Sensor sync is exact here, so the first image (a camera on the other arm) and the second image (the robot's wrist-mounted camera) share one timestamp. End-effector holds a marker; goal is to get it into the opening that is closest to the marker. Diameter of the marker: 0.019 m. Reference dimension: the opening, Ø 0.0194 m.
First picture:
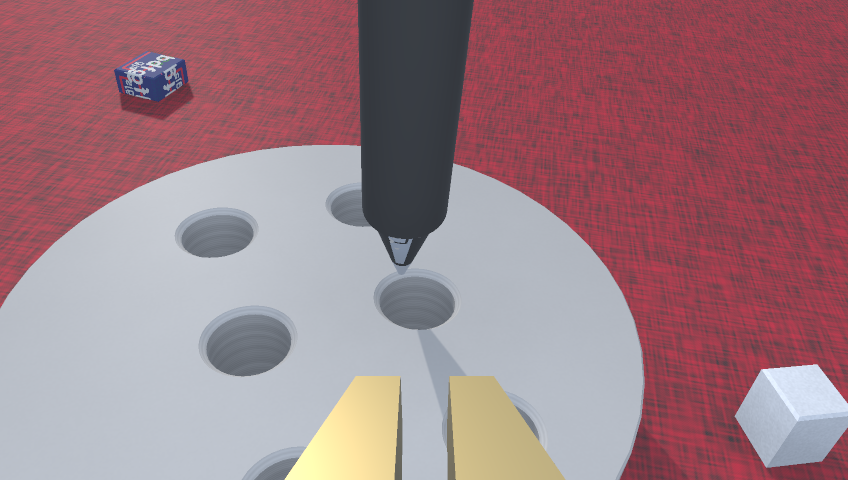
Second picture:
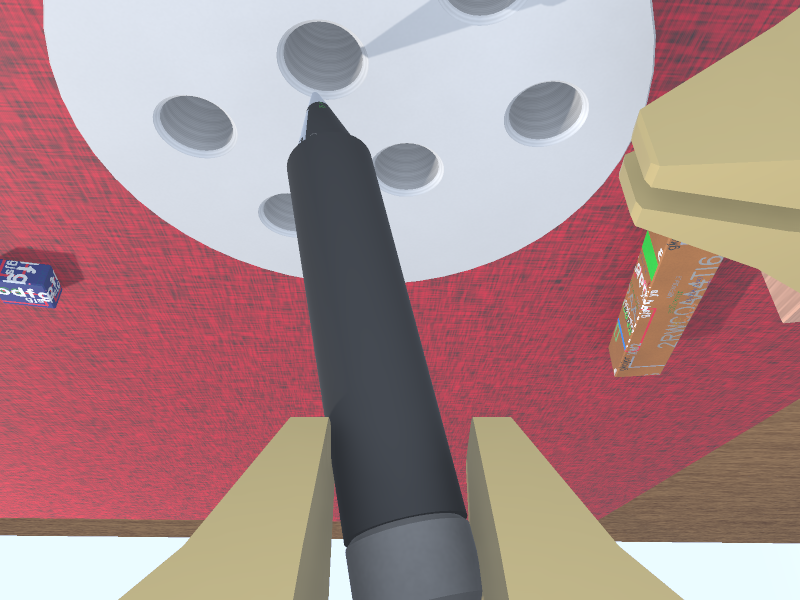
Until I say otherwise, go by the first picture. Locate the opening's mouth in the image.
[417, 297]

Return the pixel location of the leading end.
[401, 271]

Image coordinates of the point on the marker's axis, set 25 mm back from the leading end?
[404, 205]

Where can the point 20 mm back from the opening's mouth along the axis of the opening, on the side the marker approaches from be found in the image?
[422, 236]

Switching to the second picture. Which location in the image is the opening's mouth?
[322, 62]

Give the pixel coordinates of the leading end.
[315, 95]

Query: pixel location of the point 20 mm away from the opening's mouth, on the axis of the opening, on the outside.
[316, 118]

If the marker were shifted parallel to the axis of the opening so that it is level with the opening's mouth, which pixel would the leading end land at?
[316, 78]

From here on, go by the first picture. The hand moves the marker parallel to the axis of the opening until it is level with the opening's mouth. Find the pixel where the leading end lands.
[400, 290]

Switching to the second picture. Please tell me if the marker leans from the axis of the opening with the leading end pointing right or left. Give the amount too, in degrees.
left, 12°

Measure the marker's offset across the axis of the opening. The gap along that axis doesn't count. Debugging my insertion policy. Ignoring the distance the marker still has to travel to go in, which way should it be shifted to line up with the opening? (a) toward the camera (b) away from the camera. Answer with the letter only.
a

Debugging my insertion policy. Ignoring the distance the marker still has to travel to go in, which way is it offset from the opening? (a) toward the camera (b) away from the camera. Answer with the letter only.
b

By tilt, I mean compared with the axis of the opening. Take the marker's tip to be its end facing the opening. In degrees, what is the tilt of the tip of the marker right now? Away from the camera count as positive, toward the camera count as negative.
+4°

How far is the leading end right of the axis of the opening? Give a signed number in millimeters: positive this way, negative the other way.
-1.0

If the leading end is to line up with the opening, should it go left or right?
right

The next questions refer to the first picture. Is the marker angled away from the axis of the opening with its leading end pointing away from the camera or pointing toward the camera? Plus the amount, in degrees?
away, 12°
